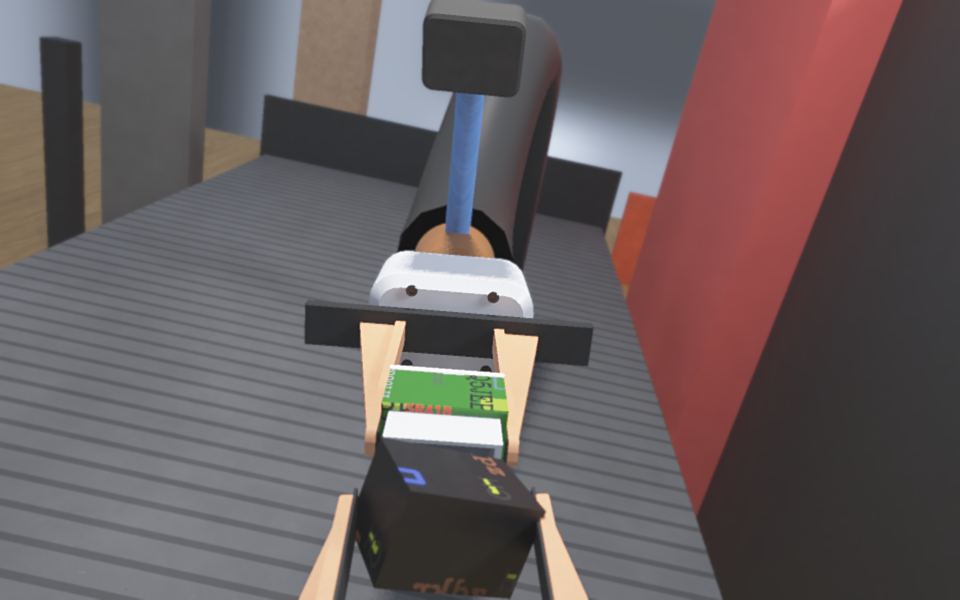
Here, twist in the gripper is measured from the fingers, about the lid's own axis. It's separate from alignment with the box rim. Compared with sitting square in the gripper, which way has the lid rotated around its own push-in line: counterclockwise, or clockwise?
It has rotated clockwise, by 21 degrees.
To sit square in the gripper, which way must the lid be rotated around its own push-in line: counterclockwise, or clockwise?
It must be rotated counterclockwise, by 21 degrees.
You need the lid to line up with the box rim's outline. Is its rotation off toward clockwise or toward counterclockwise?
It's off toward clockwise.
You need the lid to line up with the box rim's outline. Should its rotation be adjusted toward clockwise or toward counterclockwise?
It should be adjusted toward counterclockwise.
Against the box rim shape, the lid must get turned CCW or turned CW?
CCW
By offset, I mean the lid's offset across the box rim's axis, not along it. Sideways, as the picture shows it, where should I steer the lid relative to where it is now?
Further right
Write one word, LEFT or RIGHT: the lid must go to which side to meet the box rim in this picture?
RIGHT
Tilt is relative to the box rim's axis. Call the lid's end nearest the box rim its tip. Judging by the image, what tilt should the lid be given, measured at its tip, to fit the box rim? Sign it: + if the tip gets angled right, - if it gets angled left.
21°
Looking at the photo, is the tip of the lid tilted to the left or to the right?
To the left.
